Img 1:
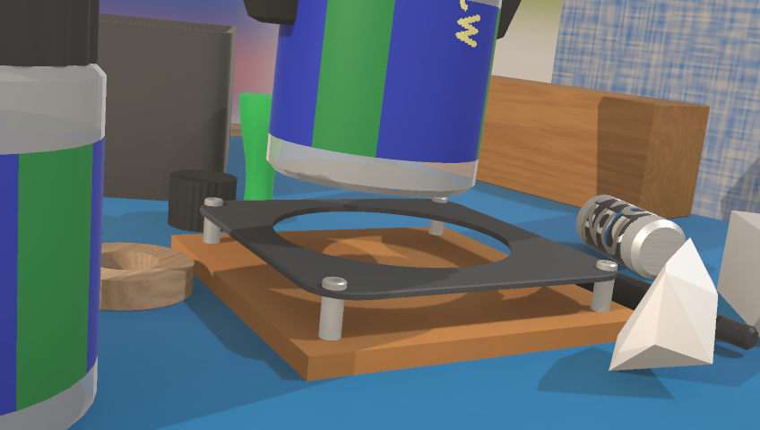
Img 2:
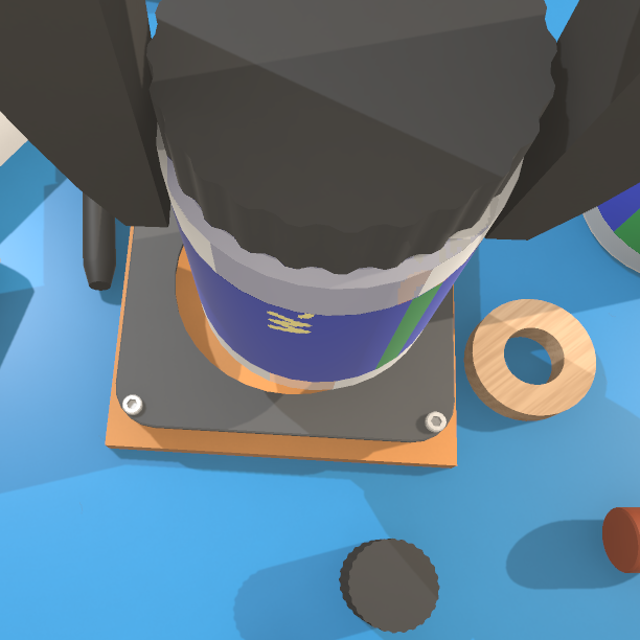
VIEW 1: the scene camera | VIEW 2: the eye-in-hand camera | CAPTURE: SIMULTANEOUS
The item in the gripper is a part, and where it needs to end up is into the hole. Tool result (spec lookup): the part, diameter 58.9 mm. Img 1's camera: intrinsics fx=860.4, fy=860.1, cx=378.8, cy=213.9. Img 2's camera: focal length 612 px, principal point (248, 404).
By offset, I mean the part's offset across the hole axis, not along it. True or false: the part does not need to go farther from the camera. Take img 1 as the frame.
True
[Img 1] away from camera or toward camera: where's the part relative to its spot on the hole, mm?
away from camera, 4 mm
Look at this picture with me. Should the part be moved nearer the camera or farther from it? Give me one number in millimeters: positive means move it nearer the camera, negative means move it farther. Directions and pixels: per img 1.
+4 mm
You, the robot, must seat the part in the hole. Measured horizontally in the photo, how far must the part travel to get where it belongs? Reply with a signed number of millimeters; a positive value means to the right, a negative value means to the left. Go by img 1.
+8 mm
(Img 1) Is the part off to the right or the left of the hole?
It's off to the left.
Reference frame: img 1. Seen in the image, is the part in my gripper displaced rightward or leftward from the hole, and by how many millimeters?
Leftward, 8 mm
